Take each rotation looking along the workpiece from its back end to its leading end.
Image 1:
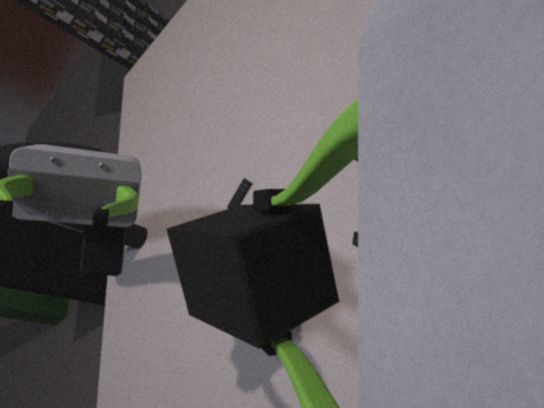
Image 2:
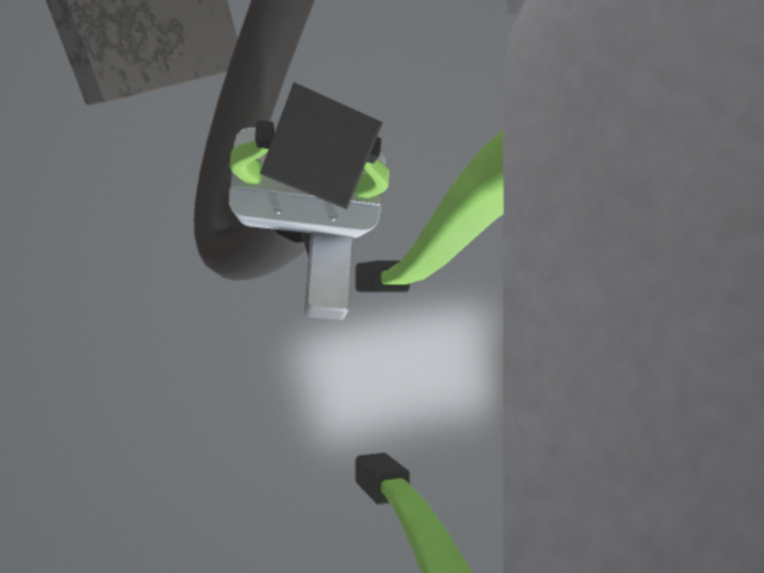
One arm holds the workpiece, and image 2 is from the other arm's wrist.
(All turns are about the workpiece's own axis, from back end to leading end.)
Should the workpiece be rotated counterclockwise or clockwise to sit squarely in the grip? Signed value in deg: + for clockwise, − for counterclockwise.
15
